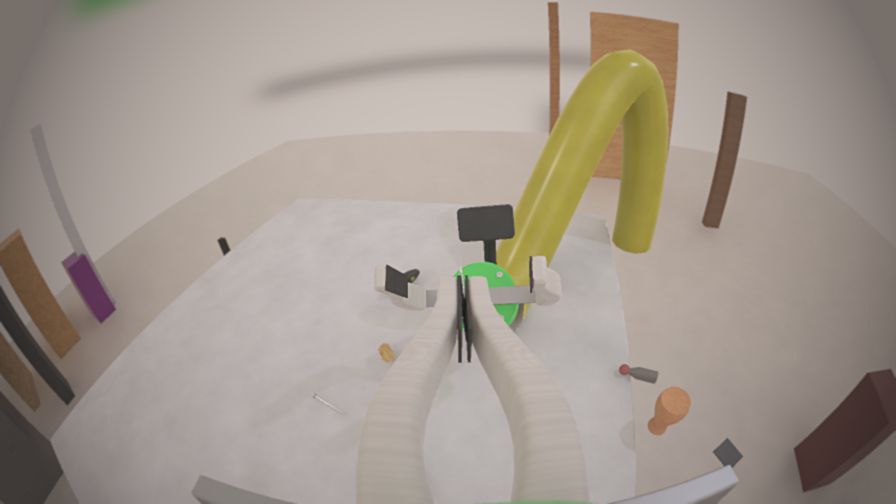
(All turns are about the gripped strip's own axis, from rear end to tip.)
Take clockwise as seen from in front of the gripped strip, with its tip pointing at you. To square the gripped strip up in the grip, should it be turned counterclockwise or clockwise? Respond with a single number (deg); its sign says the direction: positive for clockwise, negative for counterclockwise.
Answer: -7
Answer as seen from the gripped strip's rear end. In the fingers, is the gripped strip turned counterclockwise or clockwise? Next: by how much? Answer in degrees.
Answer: 7 degrees counterclockwise
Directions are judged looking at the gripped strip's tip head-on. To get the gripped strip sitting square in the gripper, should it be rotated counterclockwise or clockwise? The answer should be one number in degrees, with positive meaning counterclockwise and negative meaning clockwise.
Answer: 7
